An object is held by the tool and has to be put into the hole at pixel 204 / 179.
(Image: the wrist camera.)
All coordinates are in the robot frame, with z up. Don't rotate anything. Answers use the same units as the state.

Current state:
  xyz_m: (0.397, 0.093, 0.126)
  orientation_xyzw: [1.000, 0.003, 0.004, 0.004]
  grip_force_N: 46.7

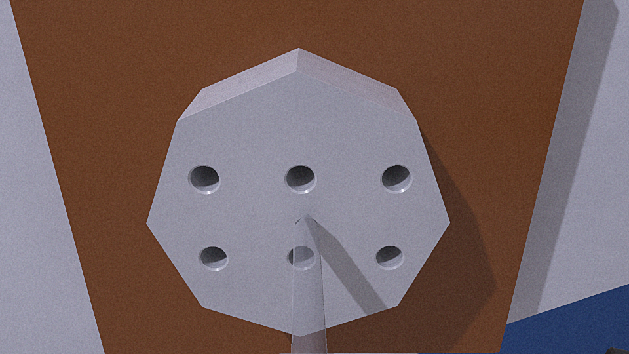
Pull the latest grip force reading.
46.7 N

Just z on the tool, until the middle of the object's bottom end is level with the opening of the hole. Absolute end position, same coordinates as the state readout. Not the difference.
(0.397, 0.093, 0.126)

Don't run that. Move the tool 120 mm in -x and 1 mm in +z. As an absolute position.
(0.277, 0.093, 0.127)
